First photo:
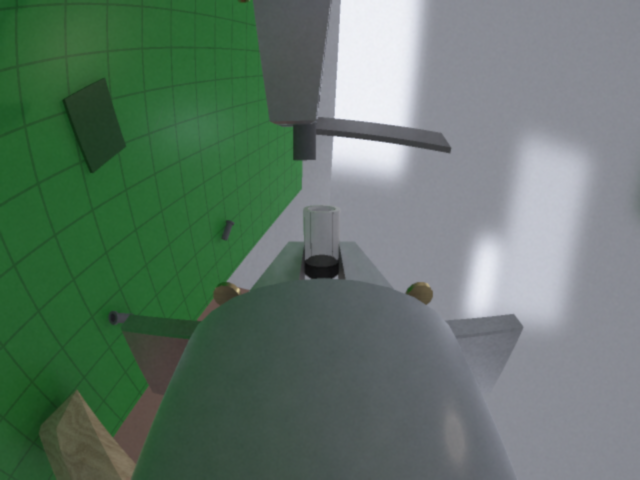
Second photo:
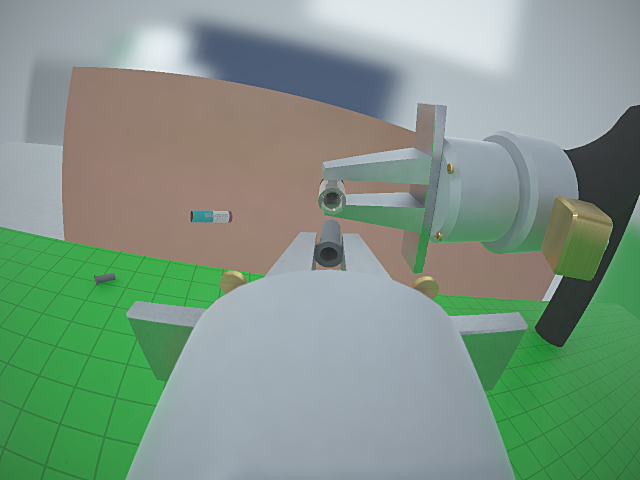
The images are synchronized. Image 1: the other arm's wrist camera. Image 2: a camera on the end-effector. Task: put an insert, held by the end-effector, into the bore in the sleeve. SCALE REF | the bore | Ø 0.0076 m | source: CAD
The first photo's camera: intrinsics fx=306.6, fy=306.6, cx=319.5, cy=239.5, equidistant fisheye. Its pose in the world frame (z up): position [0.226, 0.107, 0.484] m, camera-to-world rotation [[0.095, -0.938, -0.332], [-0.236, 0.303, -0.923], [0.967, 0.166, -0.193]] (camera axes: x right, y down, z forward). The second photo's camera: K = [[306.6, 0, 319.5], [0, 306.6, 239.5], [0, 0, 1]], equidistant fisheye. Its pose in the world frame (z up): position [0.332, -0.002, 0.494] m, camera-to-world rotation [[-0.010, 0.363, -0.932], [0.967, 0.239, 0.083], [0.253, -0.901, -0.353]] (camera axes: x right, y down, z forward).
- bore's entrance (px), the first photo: (321, 208)
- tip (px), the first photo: (304, 160)
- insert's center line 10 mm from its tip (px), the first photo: (304, 129)
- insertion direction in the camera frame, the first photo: [0.00, 0.95, 0.31]
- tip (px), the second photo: (331, 228)
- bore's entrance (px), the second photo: (332, 201)
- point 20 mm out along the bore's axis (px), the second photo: (332, 219)
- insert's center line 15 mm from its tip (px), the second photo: (329, 246)
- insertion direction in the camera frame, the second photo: [0.03, -0.45, 0.89]
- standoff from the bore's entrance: 16.1 mm
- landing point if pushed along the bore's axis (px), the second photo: (331, 213)
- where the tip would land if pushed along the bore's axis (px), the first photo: (305, 208)
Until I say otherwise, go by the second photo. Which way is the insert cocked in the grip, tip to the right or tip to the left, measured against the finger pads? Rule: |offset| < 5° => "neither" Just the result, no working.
neither
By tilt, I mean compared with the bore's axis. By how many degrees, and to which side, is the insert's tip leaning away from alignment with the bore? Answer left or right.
2 degrees, right
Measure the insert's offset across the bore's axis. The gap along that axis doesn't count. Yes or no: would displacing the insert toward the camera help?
Yes
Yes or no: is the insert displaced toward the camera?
No
